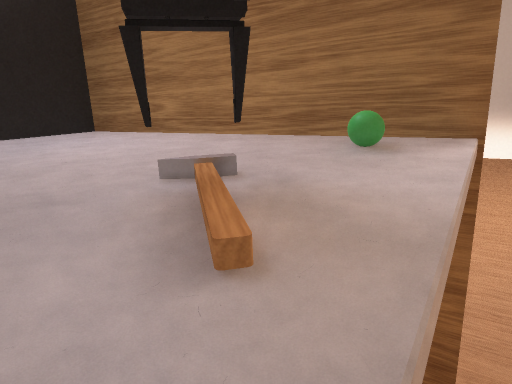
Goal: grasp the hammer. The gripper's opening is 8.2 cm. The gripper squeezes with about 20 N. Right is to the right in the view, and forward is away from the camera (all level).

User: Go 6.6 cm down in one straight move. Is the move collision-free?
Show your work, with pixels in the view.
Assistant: Path of the gripper's tip: (194, 124) to (199, 188)
Height above the table: 5.6 cm to -0.9 cm
After 5.7 cm, a finger hits the table at (156, 183).
Answer: No.
